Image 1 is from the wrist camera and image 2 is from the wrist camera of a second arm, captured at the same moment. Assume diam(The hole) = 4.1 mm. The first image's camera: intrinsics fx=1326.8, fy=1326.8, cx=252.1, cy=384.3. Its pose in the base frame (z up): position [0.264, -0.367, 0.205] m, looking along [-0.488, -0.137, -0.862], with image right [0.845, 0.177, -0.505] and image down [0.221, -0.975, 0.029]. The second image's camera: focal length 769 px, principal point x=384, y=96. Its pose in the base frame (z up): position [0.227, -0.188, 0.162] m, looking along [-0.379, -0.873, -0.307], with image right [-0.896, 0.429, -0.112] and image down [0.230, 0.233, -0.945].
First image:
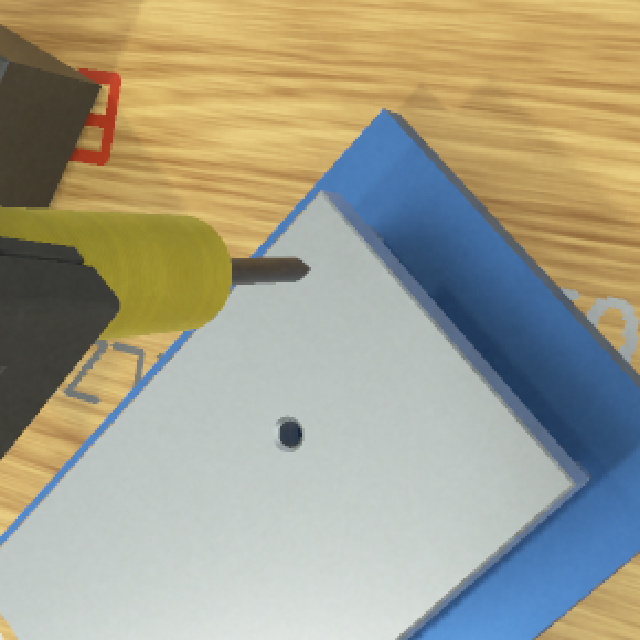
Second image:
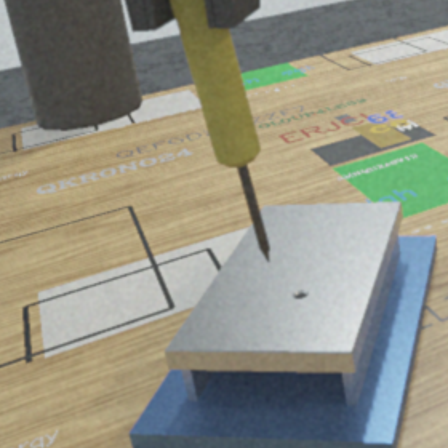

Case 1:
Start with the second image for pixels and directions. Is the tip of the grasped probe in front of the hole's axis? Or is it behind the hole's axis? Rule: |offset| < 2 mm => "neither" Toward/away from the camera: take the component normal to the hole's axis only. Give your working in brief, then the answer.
The second image: tip at x=268, y=262, hole at x=300, y=294
The first image: tip at x=309, y=269, hole at x=288, y=434
Let g be the gap along the axis, d the offset away from the second image's camera, and s the offset to the right in the second image
s ≈ -7.6 mm
In the second image it looks 10.2 mm out along the axis: 0.85 g + 0.52 d + 0.01 s = 10.2
In the first image it looks -20.2 mm across the axis (down is positive): 0.83 d - 0.56 s = -20.2
Solving: g = 30.1 mm, d = -29.5 mm
Answer: In front
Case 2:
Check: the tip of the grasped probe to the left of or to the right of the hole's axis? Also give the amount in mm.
7.6 mm left
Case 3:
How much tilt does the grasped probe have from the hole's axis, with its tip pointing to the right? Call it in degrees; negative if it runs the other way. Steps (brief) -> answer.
Tip at x=268, y=262
50 mm back along its center line: x=221, y=91
If it were straight, that would be at x=237, y=89
The difference has a component of 16.6 px to the left
At about 4.0 px/mm, that's 16.6 / 4.0 = 4.2 mm
Its tail end leans asin(4.2 / 50) = 5° that way, so its tip points to the right
Answer: 5
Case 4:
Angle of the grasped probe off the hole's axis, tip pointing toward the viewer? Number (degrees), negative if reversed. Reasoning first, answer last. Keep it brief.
If it were straight, the grasped probe would be seen about 61° from end-on
It's seen about 63° from end-on
Its tail end leans 63 - 61 = 2° away from the viewer, so its tip points toward the viewer
Answer: 2
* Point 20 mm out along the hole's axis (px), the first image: x=218, y=443
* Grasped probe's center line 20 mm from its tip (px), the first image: x=235, y=271
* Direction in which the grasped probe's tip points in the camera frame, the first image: [0.45, -0.09, 0.89]
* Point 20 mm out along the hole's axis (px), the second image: x=291, y=239
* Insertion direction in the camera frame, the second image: [0.11, 0.95, 0.31]
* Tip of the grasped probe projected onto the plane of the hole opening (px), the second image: x=285, y=353
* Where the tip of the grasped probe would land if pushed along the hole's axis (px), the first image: x=405, y=278
